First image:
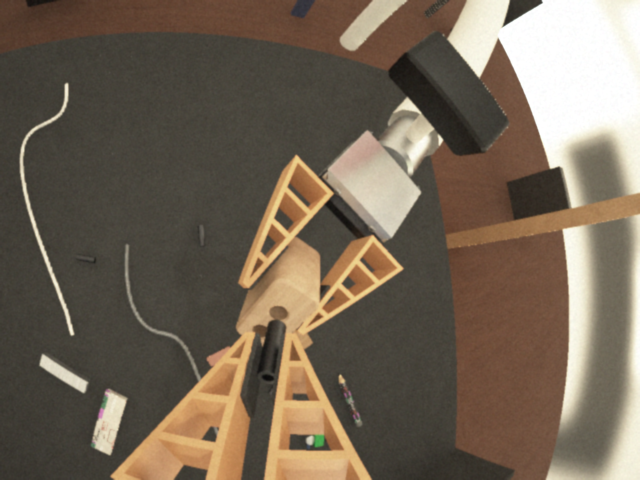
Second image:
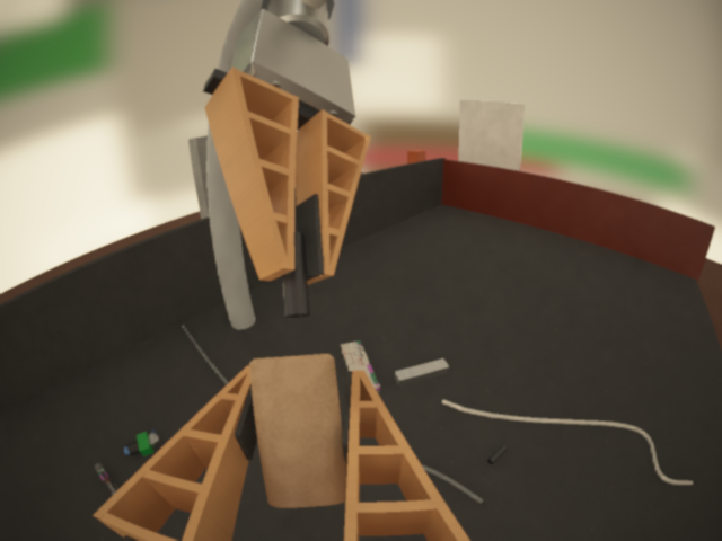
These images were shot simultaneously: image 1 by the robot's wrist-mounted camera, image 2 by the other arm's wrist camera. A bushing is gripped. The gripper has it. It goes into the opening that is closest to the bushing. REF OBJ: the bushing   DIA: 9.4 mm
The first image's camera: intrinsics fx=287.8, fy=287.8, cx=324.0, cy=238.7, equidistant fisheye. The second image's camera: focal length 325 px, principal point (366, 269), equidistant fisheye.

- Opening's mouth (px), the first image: (278, 314)
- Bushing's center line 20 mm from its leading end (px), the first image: (271, 357)
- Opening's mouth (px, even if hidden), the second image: (296, 357)
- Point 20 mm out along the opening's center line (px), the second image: (292, 305)
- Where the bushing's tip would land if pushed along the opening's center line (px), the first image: (280, 307)
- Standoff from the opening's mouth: 1.50 cm
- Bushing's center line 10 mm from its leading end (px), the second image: (295, 289)
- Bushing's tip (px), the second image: (297, 315)
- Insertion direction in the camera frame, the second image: [0.11, 0.96, -0.26]
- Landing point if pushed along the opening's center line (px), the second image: (300, 356)
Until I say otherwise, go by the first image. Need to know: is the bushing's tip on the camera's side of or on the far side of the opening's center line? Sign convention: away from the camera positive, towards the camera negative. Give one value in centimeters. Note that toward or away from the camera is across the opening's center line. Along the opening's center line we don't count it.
-0.52
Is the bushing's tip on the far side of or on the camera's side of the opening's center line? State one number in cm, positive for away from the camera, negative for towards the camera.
-0.52
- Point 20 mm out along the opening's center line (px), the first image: (273, 340)
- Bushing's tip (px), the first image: (276, 326)
